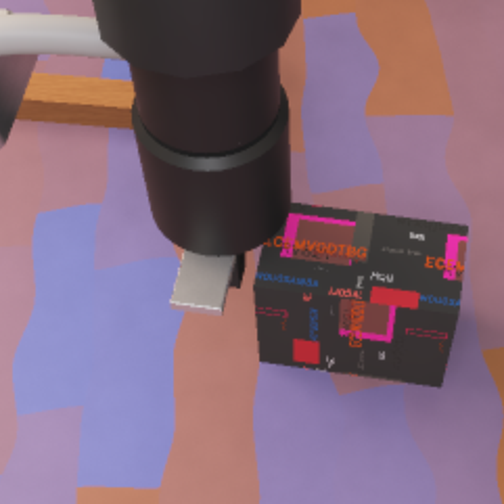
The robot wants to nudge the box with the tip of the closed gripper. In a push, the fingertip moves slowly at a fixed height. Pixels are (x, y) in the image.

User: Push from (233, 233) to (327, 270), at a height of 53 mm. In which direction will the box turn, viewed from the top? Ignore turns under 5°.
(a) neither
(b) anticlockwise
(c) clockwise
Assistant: a
